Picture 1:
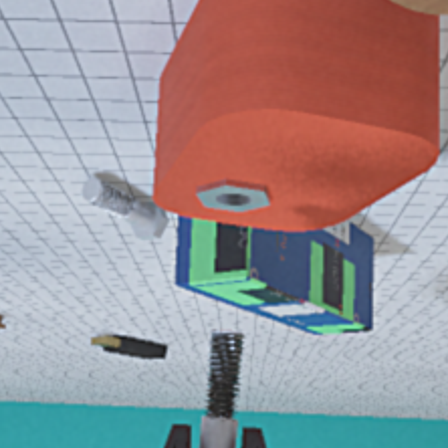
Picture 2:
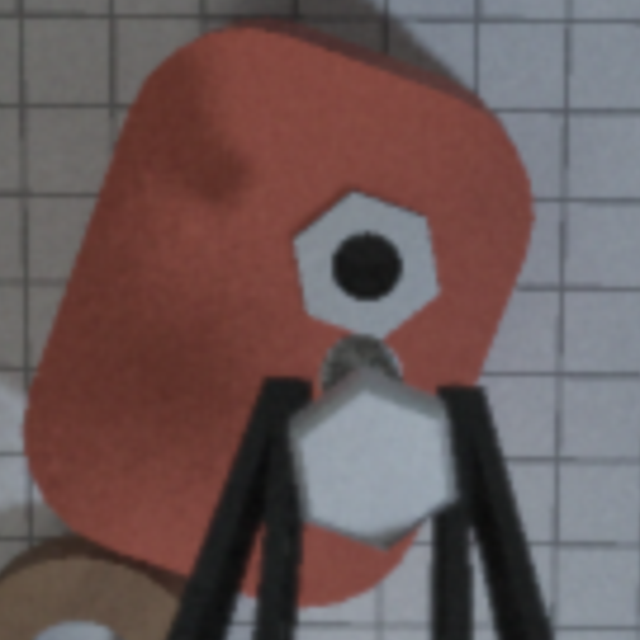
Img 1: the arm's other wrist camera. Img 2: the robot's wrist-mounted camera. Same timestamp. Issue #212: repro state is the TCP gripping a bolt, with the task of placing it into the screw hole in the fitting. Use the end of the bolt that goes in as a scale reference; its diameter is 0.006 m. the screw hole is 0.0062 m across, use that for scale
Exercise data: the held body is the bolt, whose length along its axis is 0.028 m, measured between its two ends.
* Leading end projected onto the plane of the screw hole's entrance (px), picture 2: (365, 307)
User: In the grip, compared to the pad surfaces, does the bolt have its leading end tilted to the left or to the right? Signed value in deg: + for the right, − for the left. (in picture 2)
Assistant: -3
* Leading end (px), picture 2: (360, 371)
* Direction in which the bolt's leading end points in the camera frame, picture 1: [0.09, -0.99, 0.10]
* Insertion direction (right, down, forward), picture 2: [0.00, -0.15, 0.99]
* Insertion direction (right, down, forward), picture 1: [0.04, -0.99, 0.14]
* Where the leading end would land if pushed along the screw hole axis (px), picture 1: (233, 192)
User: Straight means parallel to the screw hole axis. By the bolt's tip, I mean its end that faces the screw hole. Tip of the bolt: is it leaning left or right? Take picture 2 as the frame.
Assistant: Left.
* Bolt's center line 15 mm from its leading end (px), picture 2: (366, 417)
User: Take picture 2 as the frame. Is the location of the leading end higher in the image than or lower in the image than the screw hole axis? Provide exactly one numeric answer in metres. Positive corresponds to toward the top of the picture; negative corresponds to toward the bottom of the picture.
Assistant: -0.0036
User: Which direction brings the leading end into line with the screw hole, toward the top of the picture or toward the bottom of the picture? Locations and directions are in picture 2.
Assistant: Up
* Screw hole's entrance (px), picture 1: (233, 199)
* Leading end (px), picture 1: (227, 332)
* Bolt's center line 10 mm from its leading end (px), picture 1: (222, 393)
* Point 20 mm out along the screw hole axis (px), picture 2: (362, 314)
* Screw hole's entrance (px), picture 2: (366, 266)
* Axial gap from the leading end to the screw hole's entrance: 0.0236 m
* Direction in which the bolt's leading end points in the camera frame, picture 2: [-0.04, -0.12, 0.99]
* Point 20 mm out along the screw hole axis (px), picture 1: (228, 314)
